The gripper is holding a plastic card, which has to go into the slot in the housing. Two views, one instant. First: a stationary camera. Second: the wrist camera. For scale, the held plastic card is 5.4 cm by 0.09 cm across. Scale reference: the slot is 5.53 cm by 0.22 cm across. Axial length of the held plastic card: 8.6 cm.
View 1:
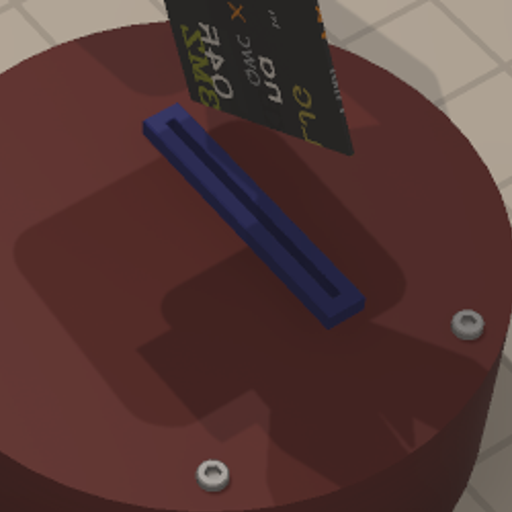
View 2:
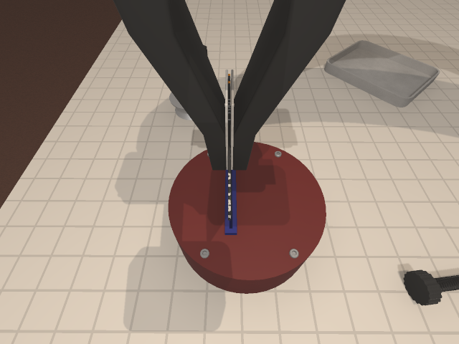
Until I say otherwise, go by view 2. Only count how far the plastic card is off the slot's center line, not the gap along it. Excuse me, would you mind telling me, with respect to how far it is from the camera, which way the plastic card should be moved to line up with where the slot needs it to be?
Nearer the camera
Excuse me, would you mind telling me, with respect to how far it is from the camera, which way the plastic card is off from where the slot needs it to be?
Too far from the camera
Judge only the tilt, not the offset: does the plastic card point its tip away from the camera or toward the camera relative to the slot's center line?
away
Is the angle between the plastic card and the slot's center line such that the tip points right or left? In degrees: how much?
0 degrees
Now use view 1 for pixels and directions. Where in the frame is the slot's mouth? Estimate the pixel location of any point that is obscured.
(251, 205)
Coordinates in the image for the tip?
(269, 127)
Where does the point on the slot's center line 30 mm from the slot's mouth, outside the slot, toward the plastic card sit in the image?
(260, 100)
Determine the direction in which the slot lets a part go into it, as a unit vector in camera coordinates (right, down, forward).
[0.00, 0.51, 0.86]
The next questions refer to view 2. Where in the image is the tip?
(230, 173)
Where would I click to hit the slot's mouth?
(230, 195)
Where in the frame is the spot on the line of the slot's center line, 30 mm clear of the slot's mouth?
(230, 172)
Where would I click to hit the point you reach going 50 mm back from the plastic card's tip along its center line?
(230, 161)
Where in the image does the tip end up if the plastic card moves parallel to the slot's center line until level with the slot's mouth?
(230, 192)
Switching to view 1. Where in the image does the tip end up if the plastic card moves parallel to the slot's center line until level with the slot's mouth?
(261, 214)
